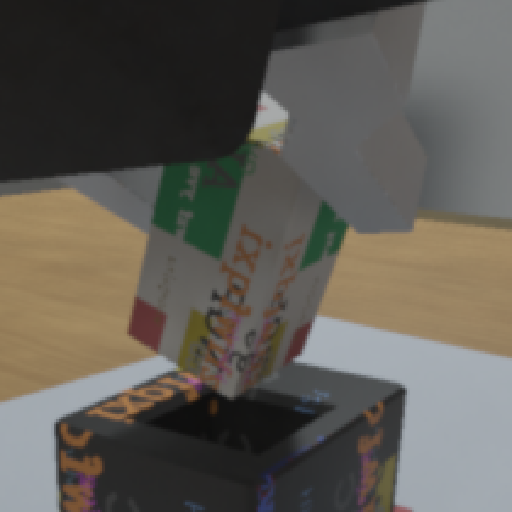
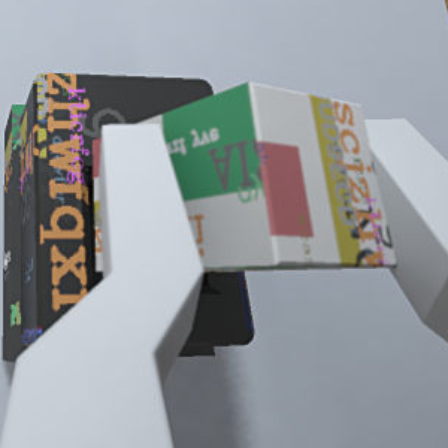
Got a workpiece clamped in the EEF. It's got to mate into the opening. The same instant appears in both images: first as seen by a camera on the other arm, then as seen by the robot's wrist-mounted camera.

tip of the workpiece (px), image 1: (215, 346)
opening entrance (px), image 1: (231, 411)
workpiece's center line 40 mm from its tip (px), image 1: (274, 144)
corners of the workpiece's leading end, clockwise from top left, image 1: (129, 336), (202, 301), (298, 356), (230, 398)
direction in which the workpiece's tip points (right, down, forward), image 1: [-0.20, 0.77, 0.61]
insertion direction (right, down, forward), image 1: [0.01, 0.92, 0.38]
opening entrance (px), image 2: (148, 221)
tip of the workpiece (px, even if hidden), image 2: (144, 206)
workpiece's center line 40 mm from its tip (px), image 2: (304, 178)
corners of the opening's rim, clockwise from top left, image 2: (88, 163), (195, 165), (212, 284), (95, 285)
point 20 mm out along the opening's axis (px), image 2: (179, 202)
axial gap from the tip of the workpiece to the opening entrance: 12.1 mm
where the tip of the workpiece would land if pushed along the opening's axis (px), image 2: (128, 218)
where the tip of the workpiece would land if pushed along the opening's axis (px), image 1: (214, 405)
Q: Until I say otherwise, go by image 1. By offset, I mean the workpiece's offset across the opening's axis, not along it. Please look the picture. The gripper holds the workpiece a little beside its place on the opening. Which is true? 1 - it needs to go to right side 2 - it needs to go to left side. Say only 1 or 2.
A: 1
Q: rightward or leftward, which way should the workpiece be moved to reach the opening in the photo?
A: rightward
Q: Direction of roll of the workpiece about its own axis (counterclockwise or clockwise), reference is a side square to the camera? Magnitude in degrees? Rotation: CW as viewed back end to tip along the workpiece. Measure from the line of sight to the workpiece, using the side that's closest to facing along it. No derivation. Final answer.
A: clockwise, 27°
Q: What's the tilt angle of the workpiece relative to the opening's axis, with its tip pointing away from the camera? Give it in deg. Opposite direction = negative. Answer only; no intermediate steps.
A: 15
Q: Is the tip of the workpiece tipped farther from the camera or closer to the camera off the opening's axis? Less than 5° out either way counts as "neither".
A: farther
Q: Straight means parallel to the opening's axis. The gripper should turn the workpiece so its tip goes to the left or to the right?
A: So the tip goes to the right.
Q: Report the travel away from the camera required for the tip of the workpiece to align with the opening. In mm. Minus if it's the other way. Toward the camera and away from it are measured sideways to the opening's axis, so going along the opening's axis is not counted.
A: -3.2
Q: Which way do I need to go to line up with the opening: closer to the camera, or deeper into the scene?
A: Closer to the camera.
